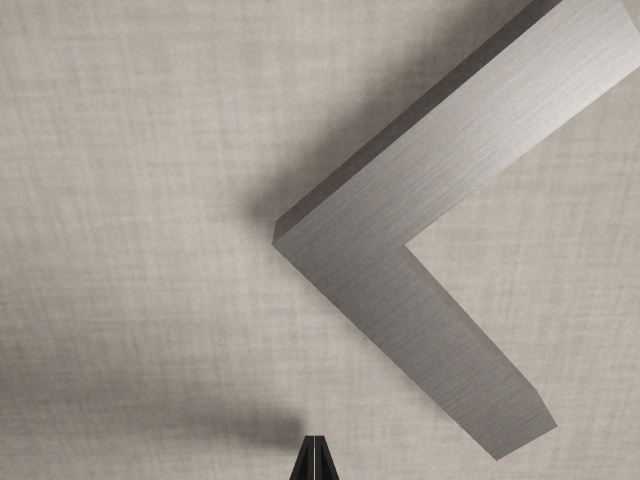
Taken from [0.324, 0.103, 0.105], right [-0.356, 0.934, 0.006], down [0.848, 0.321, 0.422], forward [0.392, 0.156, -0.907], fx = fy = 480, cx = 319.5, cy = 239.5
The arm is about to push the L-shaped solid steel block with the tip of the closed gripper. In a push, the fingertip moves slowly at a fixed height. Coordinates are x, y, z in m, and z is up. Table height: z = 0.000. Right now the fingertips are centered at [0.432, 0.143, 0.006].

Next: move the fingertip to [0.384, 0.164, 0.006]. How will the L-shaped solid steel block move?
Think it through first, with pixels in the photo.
The push goes from [314, 455] to [460, 352].
In the photo, it goes mostly right.
The center of mass is at [441, 253].
The push's line passes below the center of mass.
Pushing right, below the center of mass, turns it counterclockwise.
Answer: It slides, and turns counterclockwise by about 15° (seen from above).
